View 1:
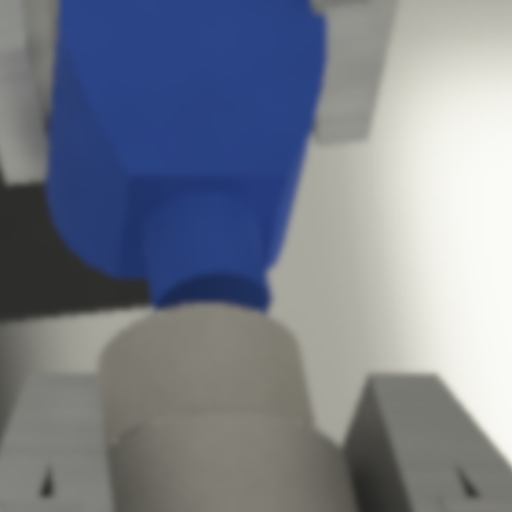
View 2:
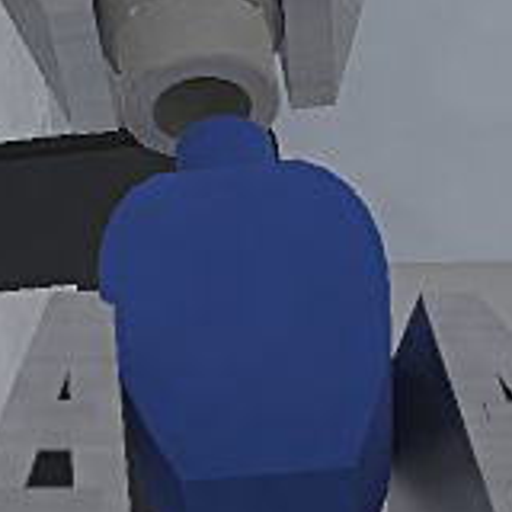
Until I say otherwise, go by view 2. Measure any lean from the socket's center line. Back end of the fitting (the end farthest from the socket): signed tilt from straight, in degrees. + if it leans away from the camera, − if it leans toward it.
-2°

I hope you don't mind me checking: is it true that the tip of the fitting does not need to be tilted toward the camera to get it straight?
No

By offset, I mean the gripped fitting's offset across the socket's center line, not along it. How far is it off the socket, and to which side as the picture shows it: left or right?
1.5 mm to the right

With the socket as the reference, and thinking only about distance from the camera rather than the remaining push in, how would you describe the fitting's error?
Further from the camera than the target

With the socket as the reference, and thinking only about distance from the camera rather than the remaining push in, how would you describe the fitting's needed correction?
Closer to the camera
